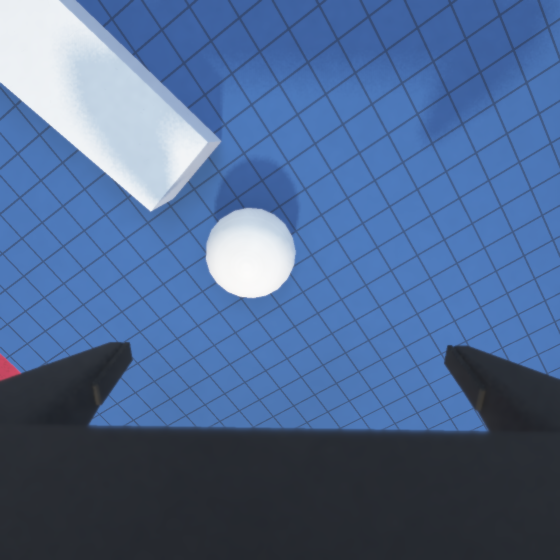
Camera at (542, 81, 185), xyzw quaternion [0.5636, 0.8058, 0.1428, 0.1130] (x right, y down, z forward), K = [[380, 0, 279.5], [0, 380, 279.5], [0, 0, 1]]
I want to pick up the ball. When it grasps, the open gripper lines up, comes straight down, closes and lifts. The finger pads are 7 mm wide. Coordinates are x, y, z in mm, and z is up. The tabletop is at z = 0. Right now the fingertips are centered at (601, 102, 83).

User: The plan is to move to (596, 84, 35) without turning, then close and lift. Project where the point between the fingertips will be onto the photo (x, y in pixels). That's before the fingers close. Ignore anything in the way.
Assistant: (250, 266)

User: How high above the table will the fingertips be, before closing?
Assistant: 35 mm

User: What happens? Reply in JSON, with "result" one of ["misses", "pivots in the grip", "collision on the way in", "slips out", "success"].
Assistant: {"result": "slips out"}

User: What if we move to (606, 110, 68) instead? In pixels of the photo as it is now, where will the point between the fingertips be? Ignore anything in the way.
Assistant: (303, 347)
